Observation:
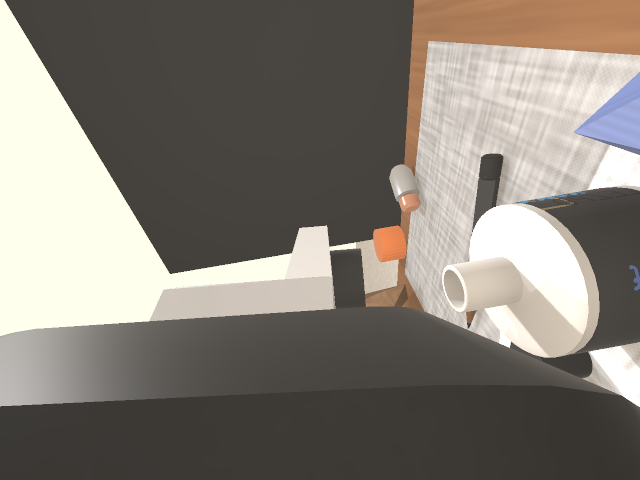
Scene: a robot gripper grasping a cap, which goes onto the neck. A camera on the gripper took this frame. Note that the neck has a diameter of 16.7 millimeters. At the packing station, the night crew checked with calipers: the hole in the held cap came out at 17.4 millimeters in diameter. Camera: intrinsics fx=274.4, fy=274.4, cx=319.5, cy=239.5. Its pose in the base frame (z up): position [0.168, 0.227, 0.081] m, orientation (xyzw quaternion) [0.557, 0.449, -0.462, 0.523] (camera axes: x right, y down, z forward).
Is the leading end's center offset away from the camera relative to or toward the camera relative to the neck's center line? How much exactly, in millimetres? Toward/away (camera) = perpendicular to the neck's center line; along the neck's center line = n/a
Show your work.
Leading end at [363, 278], neck at [453, 288]
Gap along the axis ≈ 31.1 mm
Pushed straight on, it lands at [452, 262]
Its miss has a component of 6.1 px toward the camera
Scale that way ≈ 1.35 px/mm
Offset = 6.1 / 1.35 = 4.5 mm
=> 4.5 mm toward
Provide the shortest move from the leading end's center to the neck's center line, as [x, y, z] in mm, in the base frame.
[9.3, -3.0, 0.0]
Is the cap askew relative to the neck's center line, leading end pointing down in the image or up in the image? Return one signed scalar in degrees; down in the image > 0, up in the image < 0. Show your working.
Leading end at [363, 278]
10 mm back along its center line: [334, 280]
If it were straight, that would be at [334, 283]
The difference has a component of 3.4 px up in the image
At about 2.96 px/mm, that's 3.4 / 2.96 = 1.1 mm
Its back end leans asin(1.1 / 10) = 6° that way, so its leading end points down in the image
=> 6
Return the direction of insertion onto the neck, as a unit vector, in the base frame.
[0.00, 0.00, -1.00]
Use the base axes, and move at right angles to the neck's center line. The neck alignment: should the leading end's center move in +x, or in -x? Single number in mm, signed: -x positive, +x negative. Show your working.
Move down in the image ≈ 8.7 mm, along [0.99, 0.16, 0.00]
Move away from the camera ≈ 4.5 mm, along [0.16, -0.99, 0.00]
x: 8.7 × 0.99 + 4.5 × 0.16 = 9.3 mm
=> -9.3
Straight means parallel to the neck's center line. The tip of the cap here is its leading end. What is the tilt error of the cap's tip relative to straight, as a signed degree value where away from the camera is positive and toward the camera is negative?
-9°
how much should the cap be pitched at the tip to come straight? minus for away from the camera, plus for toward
-9°
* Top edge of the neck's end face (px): [447, 265]
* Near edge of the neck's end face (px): [465, 287]
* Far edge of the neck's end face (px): [443, 289]
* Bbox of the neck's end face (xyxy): [441, 265, 467, 312]
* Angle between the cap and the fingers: 93°
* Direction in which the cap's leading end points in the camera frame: [0.99, -0.08, -0.15]
